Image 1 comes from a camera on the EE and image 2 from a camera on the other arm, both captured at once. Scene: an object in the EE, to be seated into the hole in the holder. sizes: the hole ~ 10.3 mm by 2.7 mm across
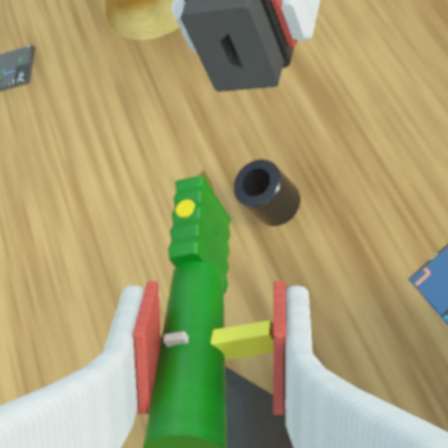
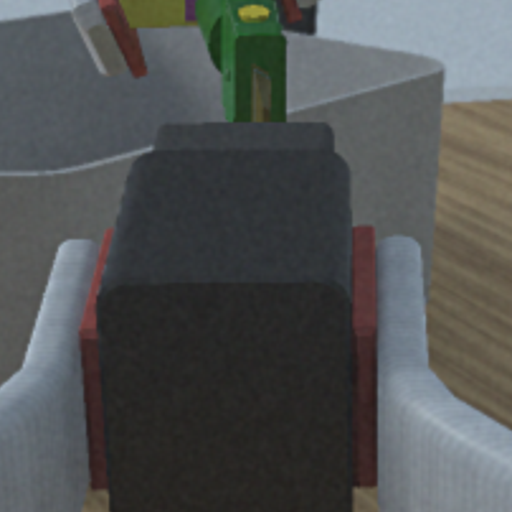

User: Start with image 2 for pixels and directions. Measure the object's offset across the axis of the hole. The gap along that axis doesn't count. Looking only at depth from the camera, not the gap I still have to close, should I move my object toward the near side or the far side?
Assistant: Toward the near side.
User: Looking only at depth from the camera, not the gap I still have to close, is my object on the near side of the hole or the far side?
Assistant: It's on the far side.
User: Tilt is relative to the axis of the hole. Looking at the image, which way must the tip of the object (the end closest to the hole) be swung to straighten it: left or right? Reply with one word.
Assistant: left
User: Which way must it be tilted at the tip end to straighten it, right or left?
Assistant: left
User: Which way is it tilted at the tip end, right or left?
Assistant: right
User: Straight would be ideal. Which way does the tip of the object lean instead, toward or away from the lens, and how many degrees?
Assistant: Toward the lens, 4°
